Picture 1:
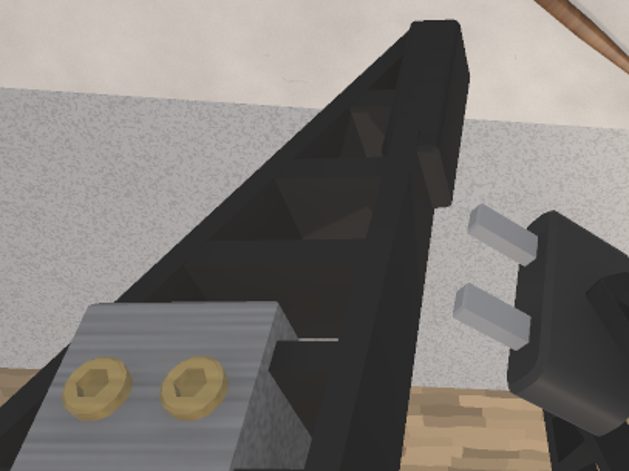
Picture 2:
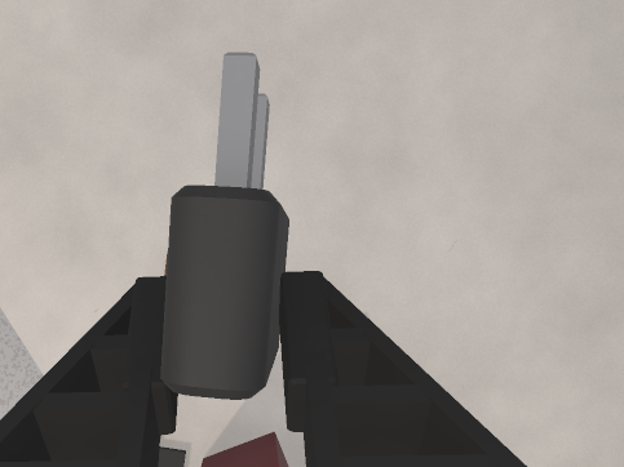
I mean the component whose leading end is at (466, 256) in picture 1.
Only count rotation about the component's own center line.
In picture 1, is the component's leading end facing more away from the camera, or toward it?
toward
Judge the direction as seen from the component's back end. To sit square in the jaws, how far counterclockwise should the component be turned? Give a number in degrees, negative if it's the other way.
-5
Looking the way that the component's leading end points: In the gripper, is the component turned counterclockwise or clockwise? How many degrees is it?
counterclockwise, 5°
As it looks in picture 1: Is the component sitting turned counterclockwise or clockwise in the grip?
clockwise
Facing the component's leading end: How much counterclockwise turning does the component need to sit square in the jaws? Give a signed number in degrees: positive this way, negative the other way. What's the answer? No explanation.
+5
